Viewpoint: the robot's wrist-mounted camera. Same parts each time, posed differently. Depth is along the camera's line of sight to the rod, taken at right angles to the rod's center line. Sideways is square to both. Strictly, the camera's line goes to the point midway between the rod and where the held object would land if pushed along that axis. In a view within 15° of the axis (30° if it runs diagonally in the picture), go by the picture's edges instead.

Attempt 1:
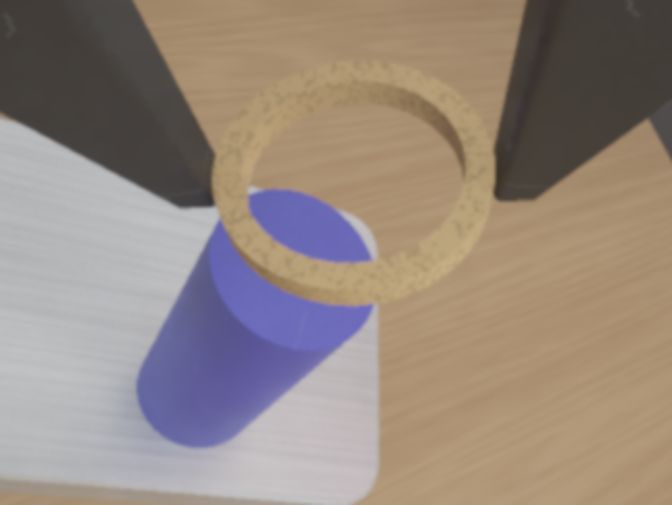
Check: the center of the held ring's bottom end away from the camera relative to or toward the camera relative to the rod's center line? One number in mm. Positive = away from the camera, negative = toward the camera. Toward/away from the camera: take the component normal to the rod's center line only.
2.1

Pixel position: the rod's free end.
x=297, y=267

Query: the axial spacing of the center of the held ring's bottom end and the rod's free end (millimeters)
18.3

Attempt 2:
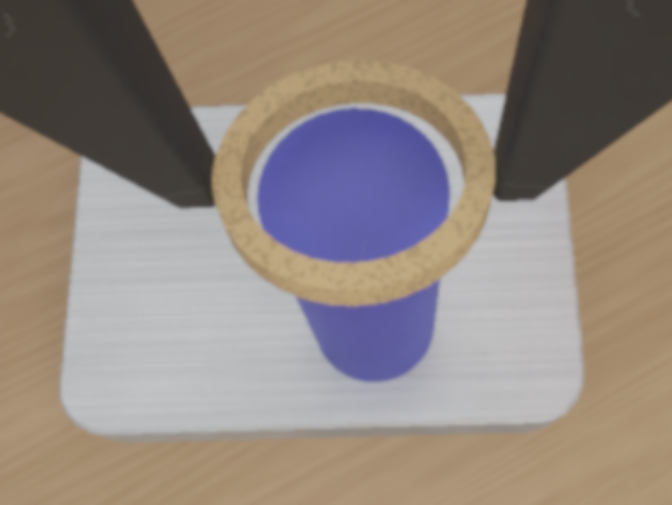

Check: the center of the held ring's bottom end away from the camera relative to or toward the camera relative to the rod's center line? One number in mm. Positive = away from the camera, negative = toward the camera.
-2.0

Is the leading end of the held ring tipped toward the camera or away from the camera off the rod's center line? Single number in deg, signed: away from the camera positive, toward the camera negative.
-10

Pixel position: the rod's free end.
x=353, y=193

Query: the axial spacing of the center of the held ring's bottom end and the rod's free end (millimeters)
5.2

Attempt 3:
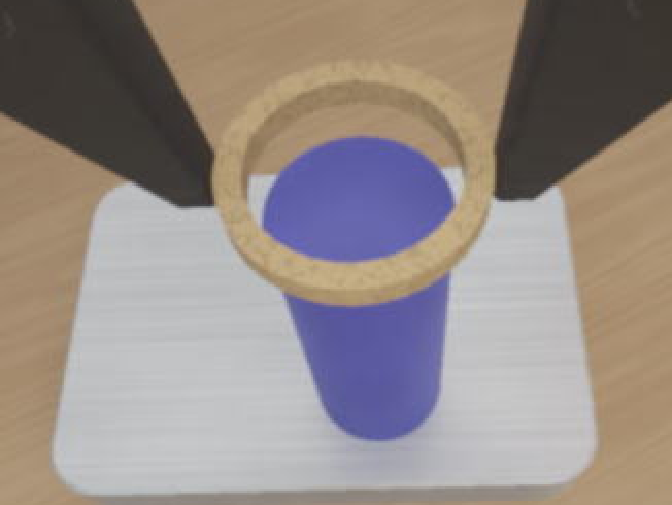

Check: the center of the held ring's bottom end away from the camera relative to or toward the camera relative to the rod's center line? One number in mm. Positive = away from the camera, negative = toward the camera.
0.0

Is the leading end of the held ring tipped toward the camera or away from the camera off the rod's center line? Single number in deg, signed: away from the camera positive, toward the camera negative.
0

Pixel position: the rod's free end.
x=358, y=213

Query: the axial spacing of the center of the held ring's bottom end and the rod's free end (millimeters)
5.5

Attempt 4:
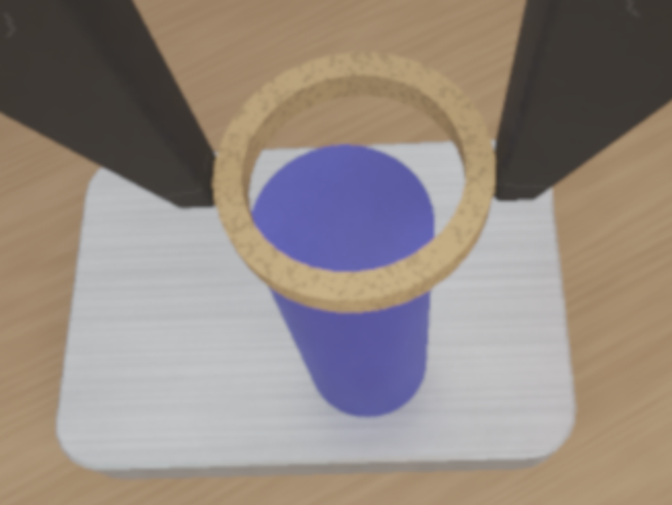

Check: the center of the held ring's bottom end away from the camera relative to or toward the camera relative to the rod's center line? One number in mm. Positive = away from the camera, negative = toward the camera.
-0.5

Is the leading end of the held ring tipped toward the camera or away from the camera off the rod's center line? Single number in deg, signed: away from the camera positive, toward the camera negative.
1

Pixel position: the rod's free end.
x=341, y=224

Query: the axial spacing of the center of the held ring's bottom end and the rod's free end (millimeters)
9.3

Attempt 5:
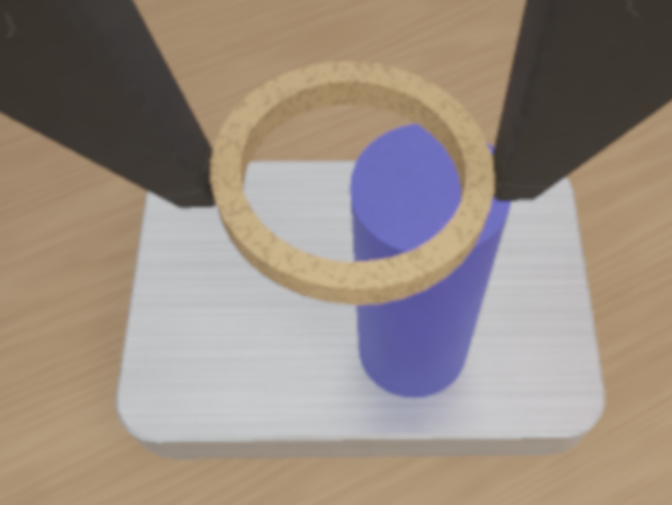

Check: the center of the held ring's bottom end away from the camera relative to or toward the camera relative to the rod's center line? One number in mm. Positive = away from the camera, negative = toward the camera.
-15.0

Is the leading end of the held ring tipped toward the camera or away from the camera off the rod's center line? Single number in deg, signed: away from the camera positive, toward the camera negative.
-1

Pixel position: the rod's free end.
x=431, y=186

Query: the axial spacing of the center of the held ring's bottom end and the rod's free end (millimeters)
18.6

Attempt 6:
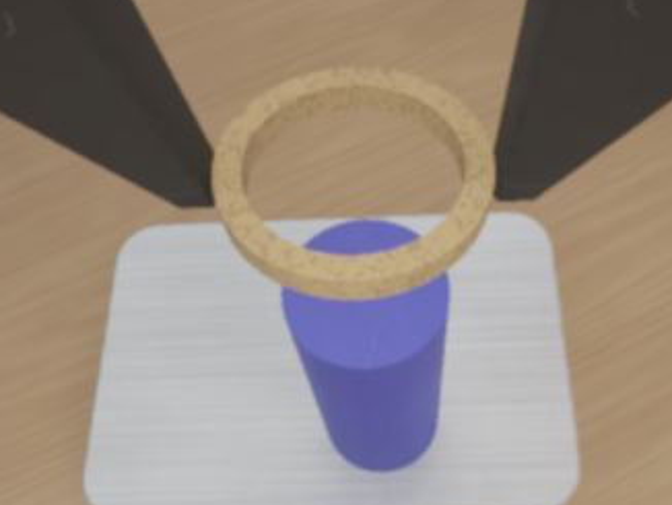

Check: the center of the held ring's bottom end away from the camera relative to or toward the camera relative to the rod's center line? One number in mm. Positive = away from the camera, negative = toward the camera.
2.5

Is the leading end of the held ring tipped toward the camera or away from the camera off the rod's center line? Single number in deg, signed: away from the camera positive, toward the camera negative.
-4

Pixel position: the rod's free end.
x=365, y=290

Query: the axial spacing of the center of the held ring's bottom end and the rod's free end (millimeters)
21.5

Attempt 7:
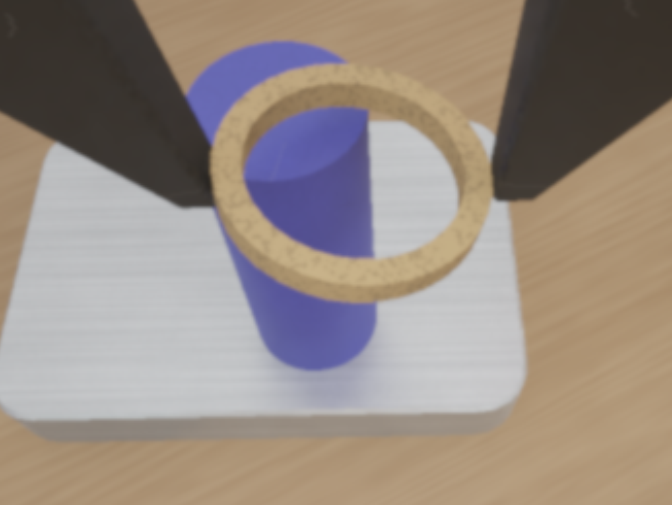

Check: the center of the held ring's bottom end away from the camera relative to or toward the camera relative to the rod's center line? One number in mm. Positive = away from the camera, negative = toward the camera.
-17.4

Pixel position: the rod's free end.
x=275, y=107

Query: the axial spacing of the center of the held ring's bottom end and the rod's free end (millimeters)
2.6
